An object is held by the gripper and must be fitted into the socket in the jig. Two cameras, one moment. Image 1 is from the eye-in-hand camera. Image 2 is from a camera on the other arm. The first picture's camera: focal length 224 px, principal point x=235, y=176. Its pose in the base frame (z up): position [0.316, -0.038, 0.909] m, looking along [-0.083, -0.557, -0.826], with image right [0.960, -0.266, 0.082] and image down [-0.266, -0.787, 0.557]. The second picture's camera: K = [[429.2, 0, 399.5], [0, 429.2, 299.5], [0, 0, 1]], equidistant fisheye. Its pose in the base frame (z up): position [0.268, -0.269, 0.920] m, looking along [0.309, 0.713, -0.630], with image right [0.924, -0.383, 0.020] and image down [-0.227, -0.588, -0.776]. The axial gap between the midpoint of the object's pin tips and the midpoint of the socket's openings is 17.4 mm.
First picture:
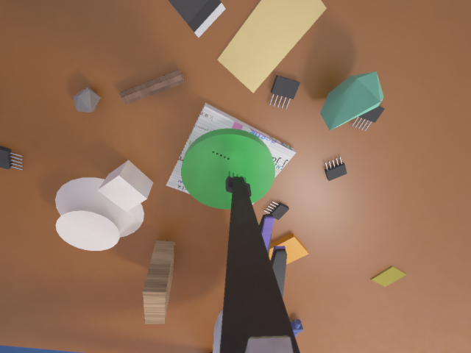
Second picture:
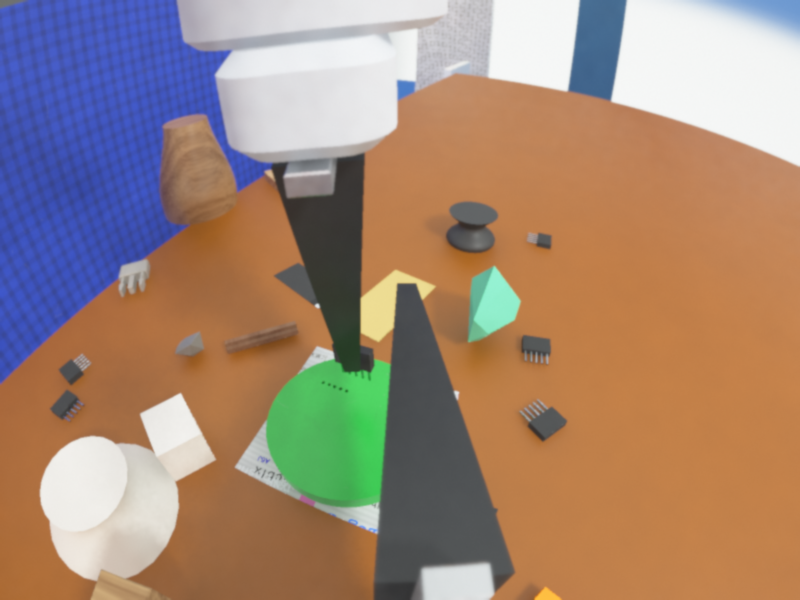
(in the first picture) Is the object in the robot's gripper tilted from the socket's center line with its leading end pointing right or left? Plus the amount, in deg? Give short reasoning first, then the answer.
Leading end at x=237, y=174
10 mm back along its center line: x=237, y=182
If it were straight, that would be at x=237, y=182
The difference has a component of 0.0 px right
At about 1.32 px/mm, that's 0.0 / 1.32 = 0.0 mm
Its tail end leans asin(0.0 / 10) = 0° that way
Answer: 0°

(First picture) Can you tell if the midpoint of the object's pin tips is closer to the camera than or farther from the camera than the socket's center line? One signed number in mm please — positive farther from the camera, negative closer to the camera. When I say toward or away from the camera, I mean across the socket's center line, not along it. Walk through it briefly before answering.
The first picture: leading end at x=237, y=174, socket at x=221, y=155
The second picture: leading end at x=356, y=375, socket at x=334, y=386
Let g be the gap along the axis, d the offset away from the first picture's camera, and s the offset to the right in the first picture
s ≈ 12.6 mm
In the first picture it looks 14.9 mm out along the axis: 0.54 g + 0.84 d - 0.05 s = 14.9
In the second picture it looks 3.0 mm out along the axis: 0.59 g - 0.8 d - 0.11 s = 3.0
Solving: g = 17.4 mm, d = 7.3 mm
Answer: 7.3

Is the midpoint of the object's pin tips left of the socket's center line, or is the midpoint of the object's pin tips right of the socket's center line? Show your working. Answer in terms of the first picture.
Leading end at x=237, y=174, socket at x=221, y=155
Gap along the axis ≈ 17.4 mm
Pushed straight in, it lands at x=236, y=162
Its miss has a component of 15.0 px right
Scale that way ≈ 1.19 px/mm
Offset = 15.0 / 1.19 = 12.6 mm
Answer: Right

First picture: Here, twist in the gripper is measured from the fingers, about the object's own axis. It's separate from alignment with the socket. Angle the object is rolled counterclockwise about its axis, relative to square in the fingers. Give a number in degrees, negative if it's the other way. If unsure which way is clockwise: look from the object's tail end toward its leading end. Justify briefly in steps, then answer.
Across its leading end, its midline runs from x=228, y=171 to x=245, y=178
Square in the fingers, that would run from x=227, y=174 to x=246, y=174
So it's rolled about 25° clockwise
Answer: -25
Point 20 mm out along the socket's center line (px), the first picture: x=220, y=169
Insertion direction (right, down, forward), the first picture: [-0.04, -0.62, 0.79]
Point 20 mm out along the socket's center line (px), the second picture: x=329, y=363
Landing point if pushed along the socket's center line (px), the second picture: x=359, y=395
